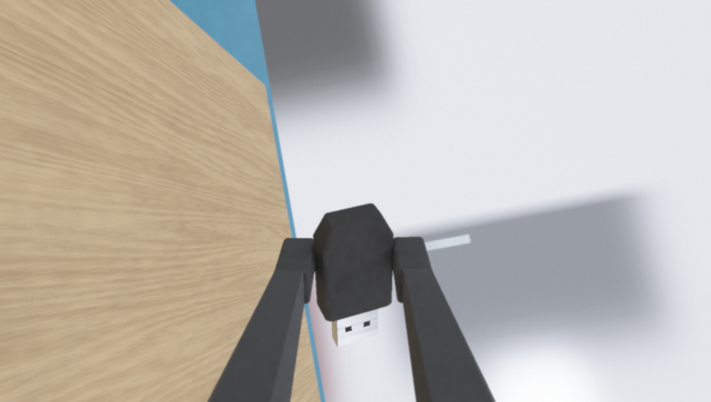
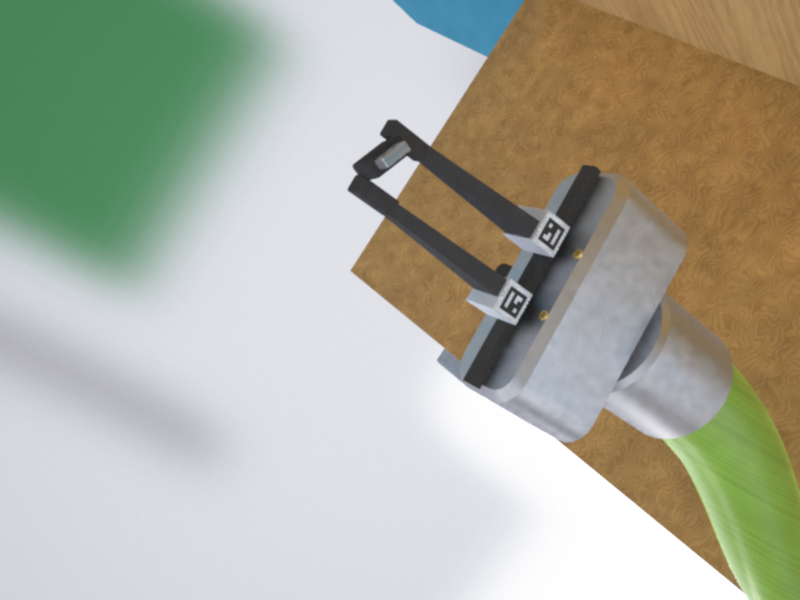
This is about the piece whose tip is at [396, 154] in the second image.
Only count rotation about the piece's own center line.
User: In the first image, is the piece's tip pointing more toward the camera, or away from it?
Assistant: Away
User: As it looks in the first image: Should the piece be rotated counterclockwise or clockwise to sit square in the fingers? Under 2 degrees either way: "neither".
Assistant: Clockwise
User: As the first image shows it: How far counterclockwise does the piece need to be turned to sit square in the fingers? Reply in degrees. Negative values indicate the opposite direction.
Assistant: -22
